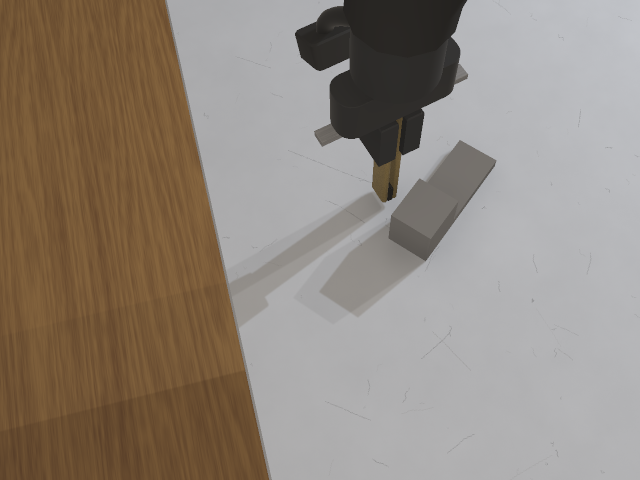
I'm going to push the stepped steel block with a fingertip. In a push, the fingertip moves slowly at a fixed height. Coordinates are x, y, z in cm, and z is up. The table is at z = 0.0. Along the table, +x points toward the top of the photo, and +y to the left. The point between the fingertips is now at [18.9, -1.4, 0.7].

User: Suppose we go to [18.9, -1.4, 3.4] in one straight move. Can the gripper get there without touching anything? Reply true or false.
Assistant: true
